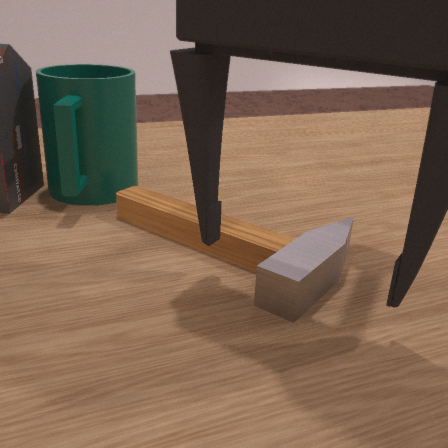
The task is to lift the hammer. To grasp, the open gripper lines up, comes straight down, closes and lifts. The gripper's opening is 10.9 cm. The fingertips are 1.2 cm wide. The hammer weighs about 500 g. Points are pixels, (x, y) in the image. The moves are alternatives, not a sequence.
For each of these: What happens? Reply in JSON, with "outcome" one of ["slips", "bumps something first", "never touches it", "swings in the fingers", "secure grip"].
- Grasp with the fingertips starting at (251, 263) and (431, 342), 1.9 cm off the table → {"outcome": "slips"}
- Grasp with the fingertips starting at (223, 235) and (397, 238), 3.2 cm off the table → {"outcome": "never touches it"}
